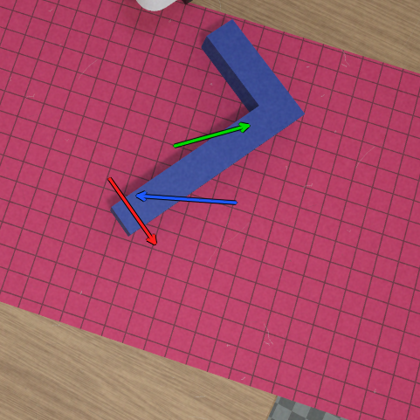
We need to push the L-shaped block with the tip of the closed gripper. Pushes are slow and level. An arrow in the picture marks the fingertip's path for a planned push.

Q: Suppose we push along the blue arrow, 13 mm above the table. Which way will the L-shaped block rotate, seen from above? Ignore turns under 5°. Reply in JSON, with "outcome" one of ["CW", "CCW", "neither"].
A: {"outcome": "CW"}
